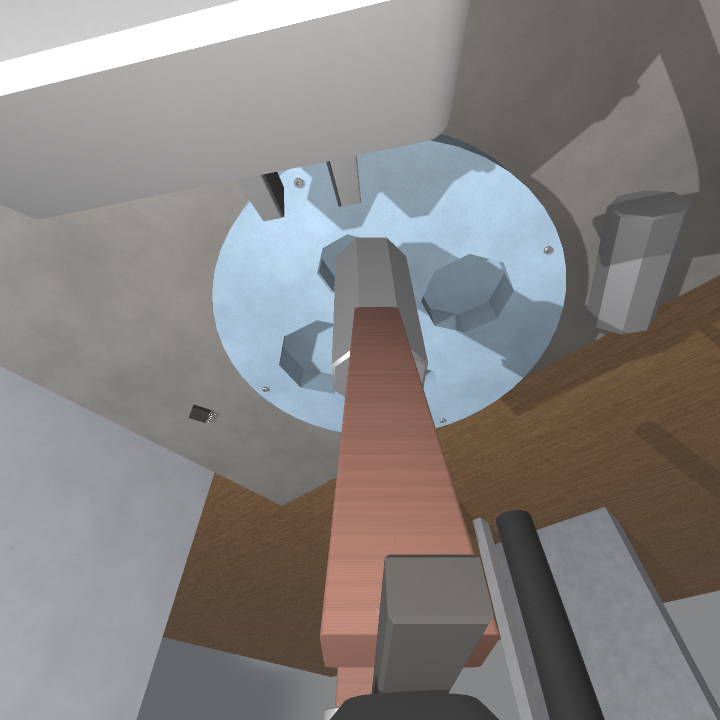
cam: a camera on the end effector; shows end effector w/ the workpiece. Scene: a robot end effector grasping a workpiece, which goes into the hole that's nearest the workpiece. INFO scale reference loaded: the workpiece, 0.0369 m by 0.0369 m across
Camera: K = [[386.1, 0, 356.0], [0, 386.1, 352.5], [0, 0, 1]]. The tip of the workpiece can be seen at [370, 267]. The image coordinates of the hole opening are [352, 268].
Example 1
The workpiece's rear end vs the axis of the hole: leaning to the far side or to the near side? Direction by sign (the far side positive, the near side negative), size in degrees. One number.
5
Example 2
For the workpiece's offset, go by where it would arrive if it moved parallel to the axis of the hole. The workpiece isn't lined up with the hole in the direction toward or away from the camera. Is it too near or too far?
Too near
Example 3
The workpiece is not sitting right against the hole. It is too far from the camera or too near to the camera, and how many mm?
Too near to the camera, by 12.0 mm.
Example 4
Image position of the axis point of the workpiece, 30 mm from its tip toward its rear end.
[373, 301]
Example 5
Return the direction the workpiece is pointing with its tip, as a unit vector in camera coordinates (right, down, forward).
[-0.02, -0.70, 0.71]
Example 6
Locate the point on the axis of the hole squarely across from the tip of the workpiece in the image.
[352, 287]
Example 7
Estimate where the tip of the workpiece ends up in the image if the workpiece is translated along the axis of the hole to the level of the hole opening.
[369, 249]
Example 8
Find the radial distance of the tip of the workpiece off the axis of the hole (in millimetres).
15.8 mm
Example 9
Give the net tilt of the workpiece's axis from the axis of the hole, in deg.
5°
